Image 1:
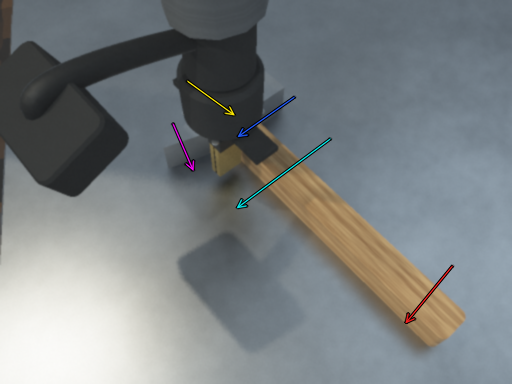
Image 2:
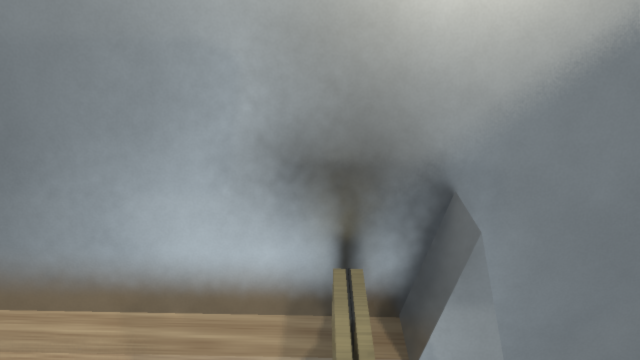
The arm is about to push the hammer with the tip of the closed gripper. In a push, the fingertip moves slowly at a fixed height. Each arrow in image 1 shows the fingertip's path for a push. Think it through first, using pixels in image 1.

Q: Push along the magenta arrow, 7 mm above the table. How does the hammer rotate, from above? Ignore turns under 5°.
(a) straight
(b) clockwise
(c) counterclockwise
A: Center of mass: (242, 126)
Path: (173, 123) to (192, 169)
Looking along the push, its line passes 54 mm right of the center of mass.
Pushing on the right turns it counterclockwise.
Answer: c
